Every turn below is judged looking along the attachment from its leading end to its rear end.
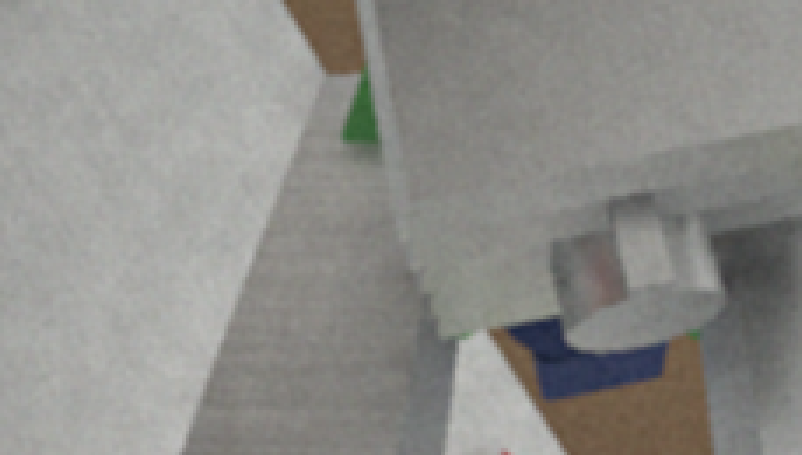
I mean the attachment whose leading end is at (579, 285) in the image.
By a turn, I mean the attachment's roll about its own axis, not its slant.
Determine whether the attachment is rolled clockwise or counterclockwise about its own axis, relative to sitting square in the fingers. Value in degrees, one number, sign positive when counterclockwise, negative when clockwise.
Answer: -13
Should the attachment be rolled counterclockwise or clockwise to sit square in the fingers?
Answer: Counterclockwise
